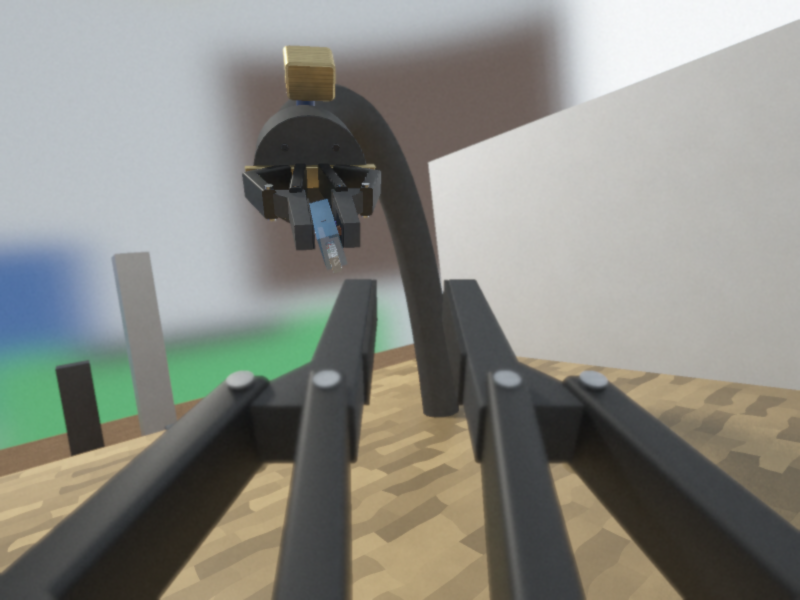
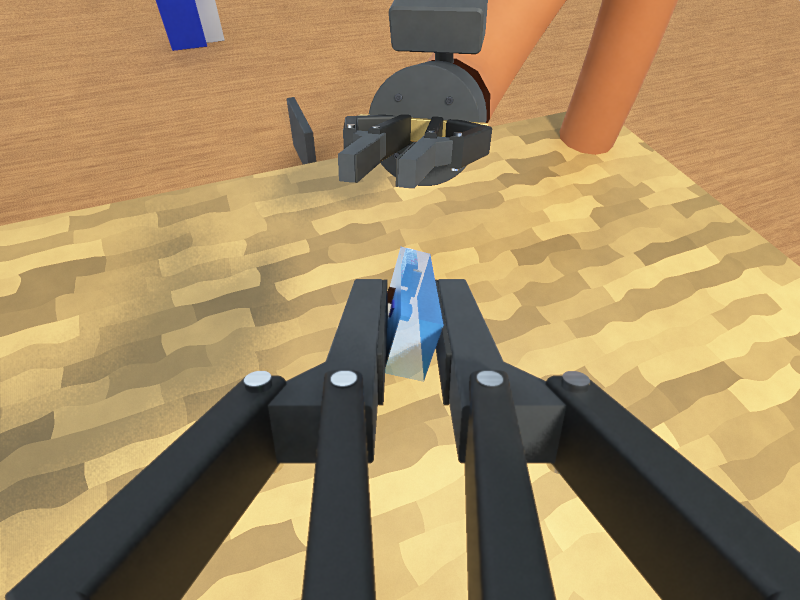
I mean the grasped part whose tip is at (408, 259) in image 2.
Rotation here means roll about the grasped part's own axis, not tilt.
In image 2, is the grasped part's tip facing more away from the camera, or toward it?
Away
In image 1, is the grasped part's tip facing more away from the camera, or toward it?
Toward
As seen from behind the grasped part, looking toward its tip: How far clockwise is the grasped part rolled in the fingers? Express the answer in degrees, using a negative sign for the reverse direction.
15
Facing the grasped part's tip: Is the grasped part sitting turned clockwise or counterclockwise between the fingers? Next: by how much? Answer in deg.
Counterclockwise, 15°
